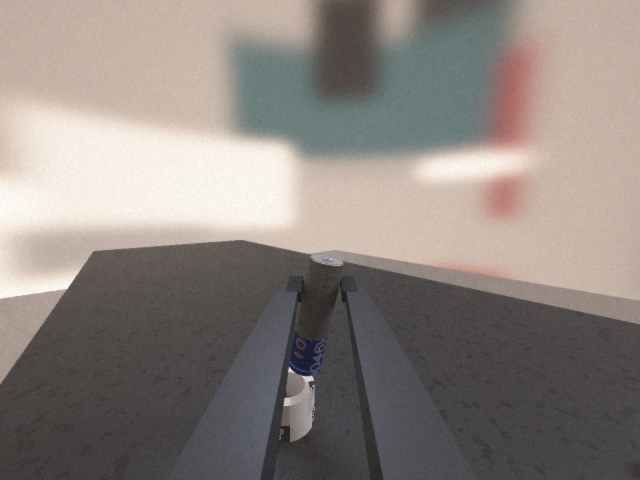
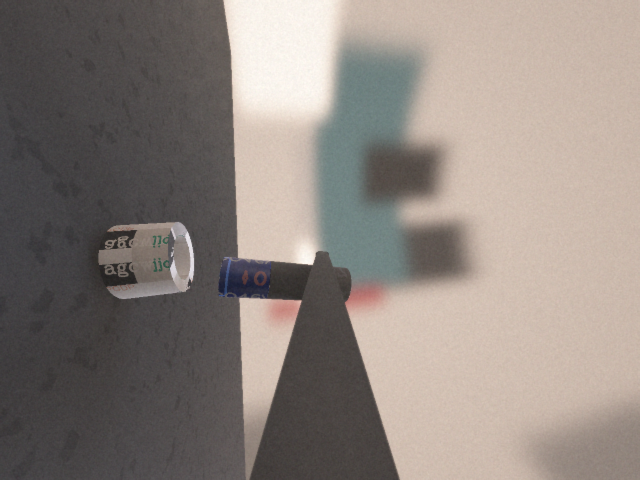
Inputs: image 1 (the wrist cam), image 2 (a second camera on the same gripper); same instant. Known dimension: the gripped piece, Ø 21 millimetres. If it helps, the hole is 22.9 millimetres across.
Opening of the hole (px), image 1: (288, 384)
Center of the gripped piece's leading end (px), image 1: (304, 364)
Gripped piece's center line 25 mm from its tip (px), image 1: (312, 329)
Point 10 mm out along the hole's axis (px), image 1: (287, 370)
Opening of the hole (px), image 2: (182, 256)
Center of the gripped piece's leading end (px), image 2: (221, 276)
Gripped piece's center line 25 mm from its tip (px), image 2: (270, 279)
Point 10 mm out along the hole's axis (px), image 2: (204, 254)
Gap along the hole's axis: 17.0 mm
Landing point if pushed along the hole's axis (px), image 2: (185, 280)
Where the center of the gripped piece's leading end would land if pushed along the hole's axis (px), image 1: (305, 388)
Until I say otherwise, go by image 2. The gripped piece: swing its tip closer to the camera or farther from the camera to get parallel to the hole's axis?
Farther
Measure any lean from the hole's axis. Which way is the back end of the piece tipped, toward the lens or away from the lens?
Away from the lens
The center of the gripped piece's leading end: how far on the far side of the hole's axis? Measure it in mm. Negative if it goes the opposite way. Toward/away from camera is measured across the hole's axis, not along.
1.6
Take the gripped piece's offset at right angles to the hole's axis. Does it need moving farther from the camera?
No.
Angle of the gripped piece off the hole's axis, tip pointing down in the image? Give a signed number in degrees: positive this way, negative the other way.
-11
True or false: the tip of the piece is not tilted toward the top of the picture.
False
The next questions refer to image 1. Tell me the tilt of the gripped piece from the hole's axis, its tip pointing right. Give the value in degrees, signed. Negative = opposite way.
-11
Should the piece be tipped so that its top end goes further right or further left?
left
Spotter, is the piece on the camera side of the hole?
Yes
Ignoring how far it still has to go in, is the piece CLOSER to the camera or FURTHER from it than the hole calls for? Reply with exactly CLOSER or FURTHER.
CLOSER
